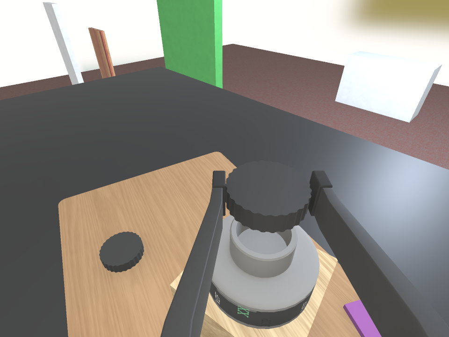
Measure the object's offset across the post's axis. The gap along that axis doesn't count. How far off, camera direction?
4.3 mm too far from the camera.
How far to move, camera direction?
4.3 mm toward the camera.
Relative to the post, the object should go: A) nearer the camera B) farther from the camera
A
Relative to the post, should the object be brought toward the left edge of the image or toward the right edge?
It should be brought toward the right edge.
